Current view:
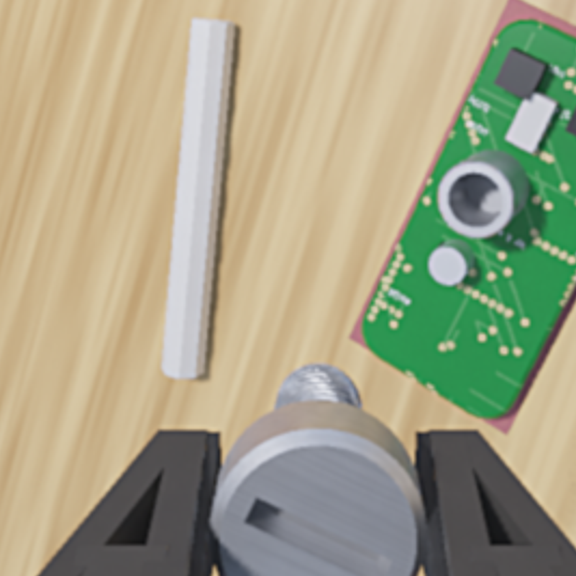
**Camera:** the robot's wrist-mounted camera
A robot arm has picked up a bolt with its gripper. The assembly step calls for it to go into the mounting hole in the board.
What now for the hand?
Swing the bolt's tail end 21 deg left, pivoting on its leading end. Move the bolt 1 mm left and 8 mm up in the image. Then guide it straight in.
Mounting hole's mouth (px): [475, 199]
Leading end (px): [318, 403]
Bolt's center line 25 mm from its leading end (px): [318, 512]
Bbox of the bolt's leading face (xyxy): [276, 362, 359, 443]
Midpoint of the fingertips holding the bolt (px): [318, 456]
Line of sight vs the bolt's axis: 22 deg
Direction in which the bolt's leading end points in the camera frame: [0.00, -0.05, 1.00]
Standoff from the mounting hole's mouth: 86 mm
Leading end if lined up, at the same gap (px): [307, 334]
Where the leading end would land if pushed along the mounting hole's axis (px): [481, 240]
